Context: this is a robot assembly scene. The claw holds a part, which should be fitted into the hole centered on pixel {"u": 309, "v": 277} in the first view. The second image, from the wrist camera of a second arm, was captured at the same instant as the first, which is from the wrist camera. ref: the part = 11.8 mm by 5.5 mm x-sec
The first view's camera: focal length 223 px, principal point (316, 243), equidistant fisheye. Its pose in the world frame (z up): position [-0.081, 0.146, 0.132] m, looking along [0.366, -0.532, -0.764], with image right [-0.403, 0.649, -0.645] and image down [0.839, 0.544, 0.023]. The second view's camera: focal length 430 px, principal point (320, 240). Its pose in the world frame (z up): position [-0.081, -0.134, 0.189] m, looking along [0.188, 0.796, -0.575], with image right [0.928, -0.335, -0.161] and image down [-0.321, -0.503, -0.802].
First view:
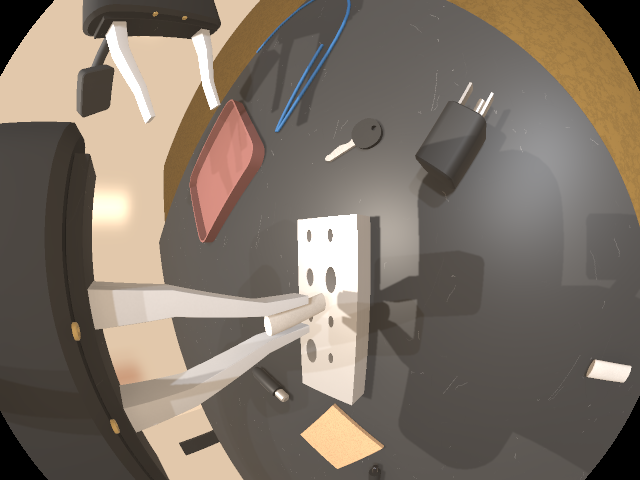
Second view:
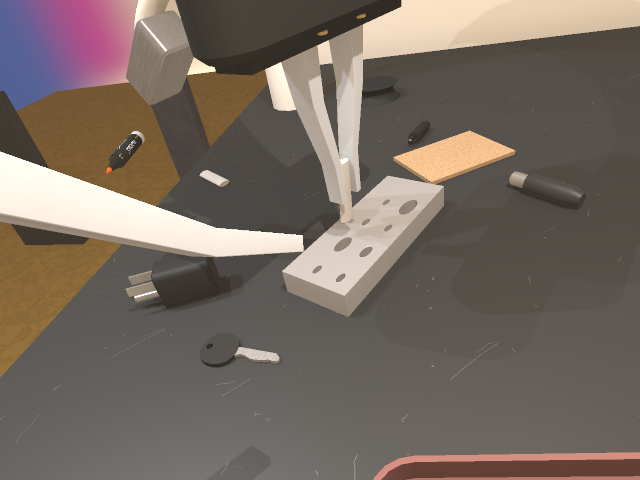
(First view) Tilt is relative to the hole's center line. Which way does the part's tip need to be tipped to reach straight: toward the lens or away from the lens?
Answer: Away from the lens, by 2°.

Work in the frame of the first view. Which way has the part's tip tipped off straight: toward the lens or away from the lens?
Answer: Toward the lens, by 2°.

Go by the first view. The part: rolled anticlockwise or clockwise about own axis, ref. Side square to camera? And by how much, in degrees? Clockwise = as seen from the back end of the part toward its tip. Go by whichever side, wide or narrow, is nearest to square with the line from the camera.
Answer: clockwise, 29 degrees

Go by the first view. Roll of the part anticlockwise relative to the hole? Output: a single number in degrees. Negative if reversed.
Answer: 0

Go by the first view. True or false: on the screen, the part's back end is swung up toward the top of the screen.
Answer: False

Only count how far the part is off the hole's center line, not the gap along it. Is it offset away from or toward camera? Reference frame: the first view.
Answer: Toward

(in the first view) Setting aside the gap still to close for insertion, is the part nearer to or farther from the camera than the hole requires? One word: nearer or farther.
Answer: nearer
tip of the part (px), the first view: (322, 301)
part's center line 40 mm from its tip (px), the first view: (270, 325)
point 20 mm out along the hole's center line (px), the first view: (288, 281)
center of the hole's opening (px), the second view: (365, 251)
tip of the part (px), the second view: (347, 219)
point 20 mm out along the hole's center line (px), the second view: (362, 226)
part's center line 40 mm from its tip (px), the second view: (342, 164)
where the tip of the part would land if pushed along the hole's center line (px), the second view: (349, 234)
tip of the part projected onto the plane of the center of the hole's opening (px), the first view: (334, 297)
